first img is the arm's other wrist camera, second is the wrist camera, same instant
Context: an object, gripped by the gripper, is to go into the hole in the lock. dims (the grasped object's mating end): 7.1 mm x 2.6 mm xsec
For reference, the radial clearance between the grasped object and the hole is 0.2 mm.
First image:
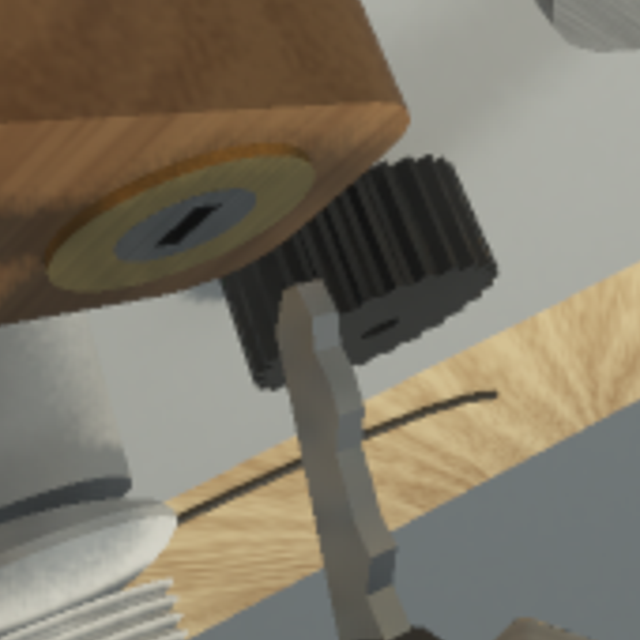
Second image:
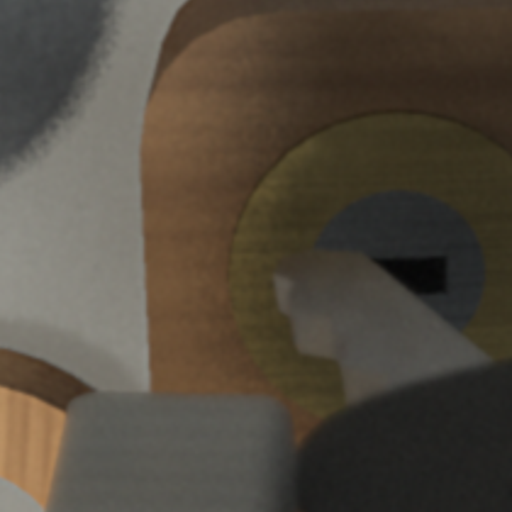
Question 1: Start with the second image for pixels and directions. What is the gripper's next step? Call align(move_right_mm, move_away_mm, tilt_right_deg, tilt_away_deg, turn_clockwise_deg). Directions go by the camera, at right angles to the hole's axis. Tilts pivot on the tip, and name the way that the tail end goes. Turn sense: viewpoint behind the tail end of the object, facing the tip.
align(6.5, 5.2, -13, -2, 8)
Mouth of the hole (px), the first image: [186, 225]
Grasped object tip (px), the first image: [302, 284]
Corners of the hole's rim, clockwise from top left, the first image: [151, 247], [195, 206], [222, 203], [178, 243]
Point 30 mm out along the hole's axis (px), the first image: [298, 571]
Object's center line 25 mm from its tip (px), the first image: [370, 604]
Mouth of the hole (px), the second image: [396, 276]
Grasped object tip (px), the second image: [299, 272]
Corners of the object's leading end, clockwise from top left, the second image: [281, 257], [311, 249], [318, 286], [287, 294]
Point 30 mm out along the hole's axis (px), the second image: [450, 433]
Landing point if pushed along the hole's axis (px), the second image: [293, 231]
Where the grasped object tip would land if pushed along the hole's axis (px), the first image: [264, 180]
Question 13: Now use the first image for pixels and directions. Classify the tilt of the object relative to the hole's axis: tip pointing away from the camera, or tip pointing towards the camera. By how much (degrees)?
Towards, 11°
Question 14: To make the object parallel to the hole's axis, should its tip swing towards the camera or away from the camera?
Away
